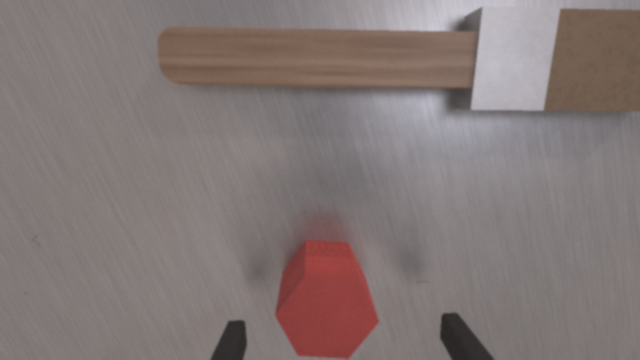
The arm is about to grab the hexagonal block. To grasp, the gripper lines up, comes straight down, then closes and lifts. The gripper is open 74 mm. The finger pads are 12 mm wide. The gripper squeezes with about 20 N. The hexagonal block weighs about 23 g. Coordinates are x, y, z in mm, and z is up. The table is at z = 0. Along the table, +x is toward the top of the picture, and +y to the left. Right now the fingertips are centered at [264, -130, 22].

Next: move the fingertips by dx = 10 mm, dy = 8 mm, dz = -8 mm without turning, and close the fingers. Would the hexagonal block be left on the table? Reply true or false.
false
